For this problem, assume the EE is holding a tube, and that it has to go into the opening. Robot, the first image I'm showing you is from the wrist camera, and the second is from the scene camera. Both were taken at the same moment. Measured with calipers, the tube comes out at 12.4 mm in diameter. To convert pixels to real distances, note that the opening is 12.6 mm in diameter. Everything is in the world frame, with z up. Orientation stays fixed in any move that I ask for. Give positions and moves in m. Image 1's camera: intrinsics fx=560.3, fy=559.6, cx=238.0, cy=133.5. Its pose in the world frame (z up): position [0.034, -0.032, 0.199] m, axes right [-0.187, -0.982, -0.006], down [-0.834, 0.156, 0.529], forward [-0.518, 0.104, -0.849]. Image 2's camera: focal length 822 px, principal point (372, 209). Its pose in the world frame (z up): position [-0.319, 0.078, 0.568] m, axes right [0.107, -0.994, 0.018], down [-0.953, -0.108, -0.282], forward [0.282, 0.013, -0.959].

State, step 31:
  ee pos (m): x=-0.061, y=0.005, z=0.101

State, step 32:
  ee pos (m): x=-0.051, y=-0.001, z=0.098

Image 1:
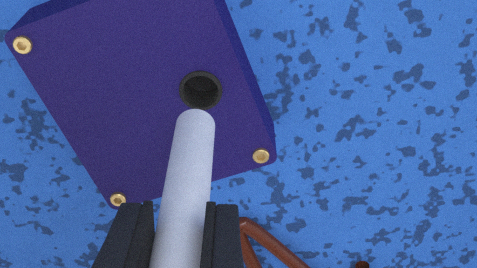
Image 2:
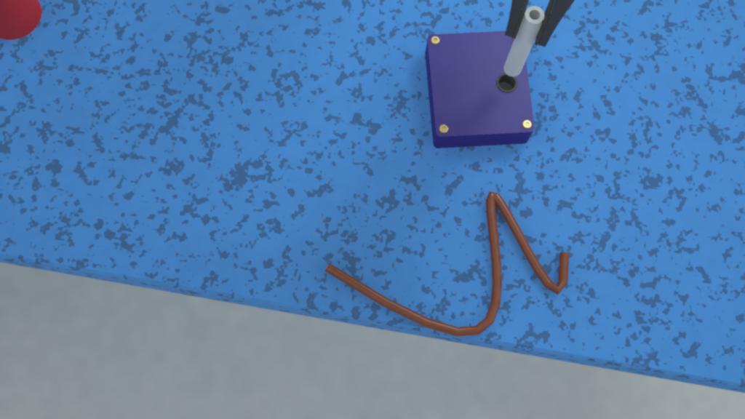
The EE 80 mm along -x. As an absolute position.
x=-0.131, y=-0.001, z=0.098
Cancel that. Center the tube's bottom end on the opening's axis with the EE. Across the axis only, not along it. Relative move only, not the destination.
x=0.000, y=0.000, z=0.000
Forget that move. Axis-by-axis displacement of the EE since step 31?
x=0.010, y=-0.006, z=-0.003
